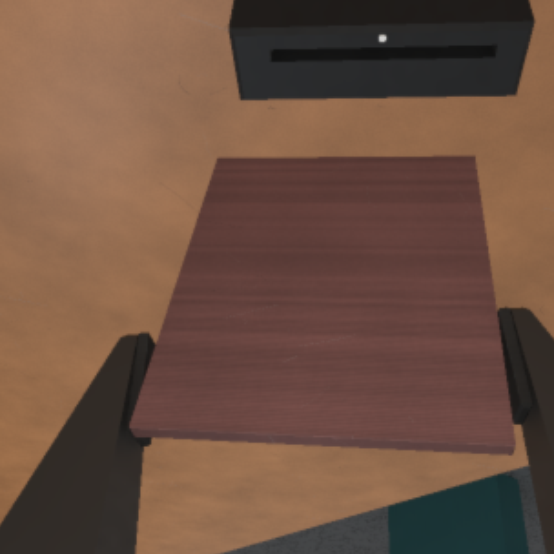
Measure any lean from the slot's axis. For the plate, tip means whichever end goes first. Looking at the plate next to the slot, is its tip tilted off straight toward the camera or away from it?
Its tip is tilted off away from the camera.

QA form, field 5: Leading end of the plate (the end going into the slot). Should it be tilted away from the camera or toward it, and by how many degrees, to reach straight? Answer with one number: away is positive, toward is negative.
-8.6°

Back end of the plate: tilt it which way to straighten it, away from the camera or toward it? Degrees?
Away from the camera, 8.6°

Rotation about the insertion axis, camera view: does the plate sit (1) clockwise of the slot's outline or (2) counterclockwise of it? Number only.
2

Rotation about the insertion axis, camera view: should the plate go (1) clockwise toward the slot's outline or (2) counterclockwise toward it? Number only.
1

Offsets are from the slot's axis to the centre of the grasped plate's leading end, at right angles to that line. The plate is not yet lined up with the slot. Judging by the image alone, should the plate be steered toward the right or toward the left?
Toward the right

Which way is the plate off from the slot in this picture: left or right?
left

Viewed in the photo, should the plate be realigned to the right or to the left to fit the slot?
Right

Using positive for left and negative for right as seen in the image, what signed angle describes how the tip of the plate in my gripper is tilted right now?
-2.5°
